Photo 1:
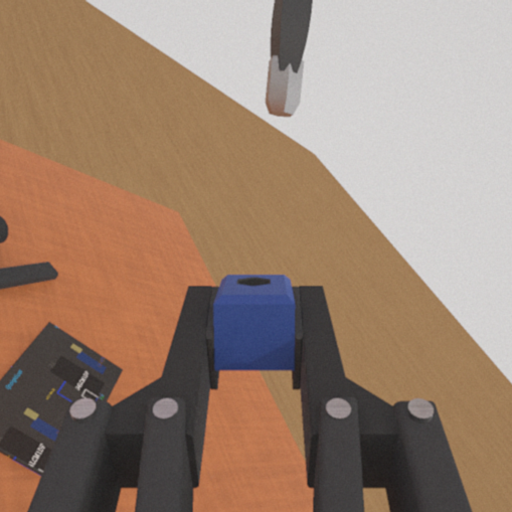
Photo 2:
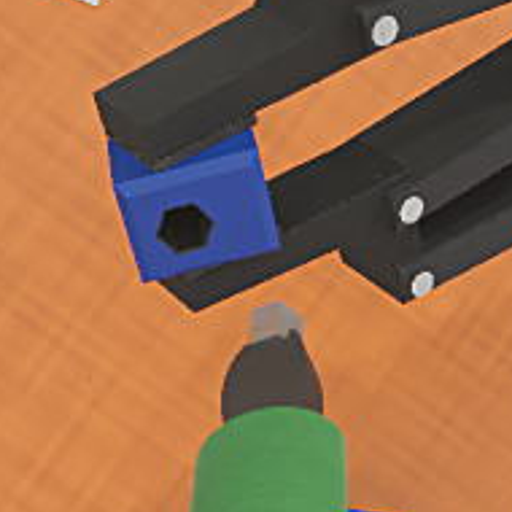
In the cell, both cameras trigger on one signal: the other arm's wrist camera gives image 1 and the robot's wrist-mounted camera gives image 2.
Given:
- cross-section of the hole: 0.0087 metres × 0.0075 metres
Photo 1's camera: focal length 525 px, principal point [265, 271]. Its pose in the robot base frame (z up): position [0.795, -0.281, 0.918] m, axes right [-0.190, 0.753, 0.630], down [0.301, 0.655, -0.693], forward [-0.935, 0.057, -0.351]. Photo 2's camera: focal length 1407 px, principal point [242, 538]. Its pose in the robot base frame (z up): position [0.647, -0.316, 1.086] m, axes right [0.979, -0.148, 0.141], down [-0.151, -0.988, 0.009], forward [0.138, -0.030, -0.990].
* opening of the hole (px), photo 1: [253, 281]
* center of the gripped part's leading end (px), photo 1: [281, 114]
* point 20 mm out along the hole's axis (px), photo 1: [253, 199]
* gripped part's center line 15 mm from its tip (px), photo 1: [288, 40]
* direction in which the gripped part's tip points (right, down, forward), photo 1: [-0.10, 0.99, 0.08]
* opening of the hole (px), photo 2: [185, 229]
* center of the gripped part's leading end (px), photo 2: [276, 317]
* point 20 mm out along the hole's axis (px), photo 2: [198, 298]
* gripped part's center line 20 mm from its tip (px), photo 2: [272, 400]
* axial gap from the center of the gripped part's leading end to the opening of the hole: 38.6 mm
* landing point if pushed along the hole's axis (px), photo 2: [239, 178]
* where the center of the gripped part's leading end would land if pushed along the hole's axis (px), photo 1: [279, 292]
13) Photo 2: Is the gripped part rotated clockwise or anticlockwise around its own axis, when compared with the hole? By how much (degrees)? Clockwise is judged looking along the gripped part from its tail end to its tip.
11° anticlockwise
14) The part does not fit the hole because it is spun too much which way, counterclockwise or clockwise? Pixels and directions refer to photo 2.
counterclockwise
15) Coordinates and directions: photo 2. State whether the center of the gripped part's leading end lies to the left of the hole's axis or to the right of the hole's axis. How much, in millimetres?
9.9 mm right
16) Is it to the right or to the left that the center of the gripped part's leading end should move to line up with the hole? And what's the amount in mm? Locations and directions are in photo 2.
9.9 mm left
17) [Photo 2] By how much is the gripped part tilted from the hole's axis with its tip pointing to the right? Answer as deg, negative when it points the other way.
9
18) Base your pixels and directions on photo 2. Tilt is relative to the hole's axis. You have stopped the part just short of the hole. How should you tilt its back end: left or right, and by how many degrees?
Right, 9°
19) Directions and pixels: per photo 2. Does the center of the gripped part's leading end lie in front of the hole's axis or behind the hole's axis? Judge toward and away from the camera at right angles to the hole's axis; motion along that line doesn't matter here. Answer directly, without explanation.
in front
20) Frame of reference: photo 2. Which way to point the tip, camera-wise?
Toward the camera.
